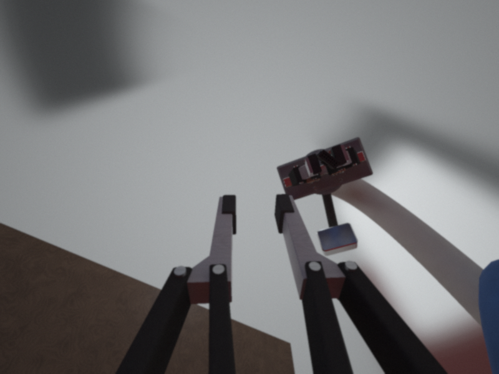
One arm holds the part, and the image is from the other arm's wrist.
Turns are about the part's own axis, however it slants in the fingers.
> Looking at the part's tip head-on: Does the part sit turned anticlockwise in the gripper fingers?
Yes

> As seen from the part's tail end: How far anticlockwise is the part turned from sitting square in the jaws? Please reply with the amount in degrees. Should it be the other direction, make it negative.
-31

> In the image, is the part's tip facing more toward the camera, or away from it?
Toward

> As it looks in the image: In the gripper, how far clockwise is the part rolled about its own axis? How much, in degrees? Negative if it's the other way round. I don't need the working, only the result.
-31

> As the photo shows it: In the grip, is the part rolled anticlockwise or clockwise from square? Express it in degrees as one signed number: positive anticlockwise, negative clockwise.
31
